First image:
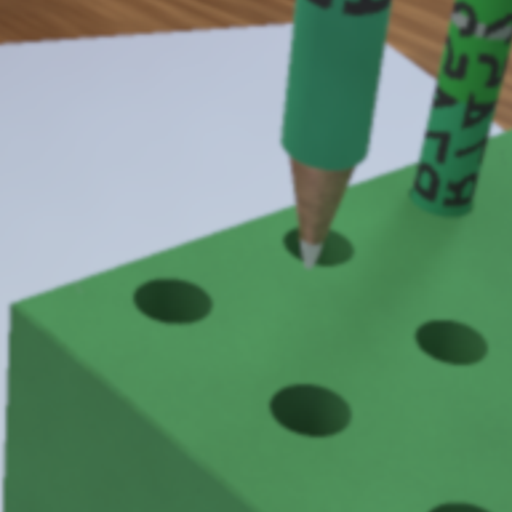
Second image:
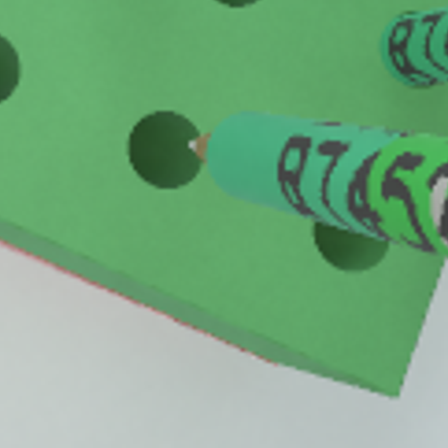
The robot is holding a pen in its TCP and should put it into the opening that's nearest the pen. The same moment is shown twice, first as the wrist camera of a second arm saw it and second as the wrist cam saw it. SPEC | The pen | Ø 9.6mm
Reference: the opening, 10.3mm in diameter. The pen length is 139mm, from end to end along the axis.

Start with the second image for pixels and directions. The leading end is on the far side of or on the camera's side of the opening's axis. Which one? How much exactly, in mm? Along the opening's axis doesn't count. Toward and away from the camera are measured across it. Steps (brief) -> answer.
The second image: leading end at (193, 144), opening at (166, 149)
The first image: leading end at (308, 266), opening at (311, 410)
Let g be the gap along the axis, d the offset away from the second image's camera, and s the offset downward in the second image
s ≈ -0.5 mm
In the second image it looks 3.2 mm out along the axis: 0.33 g + 0.94 d = 3.2
In the first image it looks 16.4 mm out along the axis: 0.78 g - 0.14 d - 0.61 s = 16.4
Solving: g = 20.0 mm, d = -3.6 mm
Final answer: 3.6 mm to the camera's side
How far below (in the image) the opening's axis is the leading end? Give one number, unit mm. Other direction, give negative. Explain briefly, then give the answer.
Leading end at (193, 144), opening at (166, 149)
Gap along the axis ≈ 20.0 mm
Pushed straight in, it lands at (138, 147)
Its miss has a component of 3.8 px up in the image
Scale that way ≈ 7.67 px/mm
Offset = 3.8 / 7.67 = 0.5 mm
Final answer: -0.5
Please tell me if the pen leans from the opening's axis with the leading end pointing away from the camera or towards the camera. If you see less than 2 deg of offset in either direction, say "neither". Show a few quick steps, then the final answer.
Leading end at (193, 144)
50 mm back along its center line: (403, 187)
If it were straight, that would be at (407, 131)
The difference has a component of 9.1 px towards the camera
At about 11.47 px/mm, that's 9.1 / 11.47 = 0.8 mm
Its rear end leans asin(0.8 / 50) = 1° that way, so its leading end points away from the camera
Final answer: neither
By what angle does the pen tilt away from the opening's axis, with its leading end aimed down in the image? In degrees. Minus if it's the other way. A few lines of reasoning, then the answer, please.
Leading end at (193, 144)
50 mm back along its center line: (403, 187)
If it were straight, that would be at (407, 131)
The difference has a component of 55.5 px down in the image
At about 11.94 px/mm, that's 55.5 / 11.94 = 4.6 mm
Its rear end leans asin(4.6 / 50) = 5° that way, so its leading end points up in the image
Final answer: -5
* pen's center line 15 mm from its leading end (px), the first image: (322, 159)
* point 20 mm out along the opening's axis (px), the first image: (337, 278)
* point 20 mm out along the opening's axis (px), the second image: (224, 146)
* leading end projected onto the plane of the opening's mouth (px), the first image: (284, 398)
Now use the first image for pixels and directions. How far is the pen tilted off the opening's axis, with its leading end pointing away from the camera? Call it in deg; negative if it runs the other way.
5
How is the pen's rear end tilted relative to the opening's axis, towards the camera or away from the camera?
towards
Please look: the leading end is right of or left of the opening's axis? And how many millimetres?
3.5 mm left
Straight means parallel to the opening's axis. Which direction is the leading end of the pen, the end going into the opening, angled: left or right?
right
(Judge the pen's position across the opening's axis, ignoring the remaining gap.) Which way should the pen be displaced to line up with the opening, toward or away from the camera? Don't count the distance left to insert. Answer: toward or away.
toward
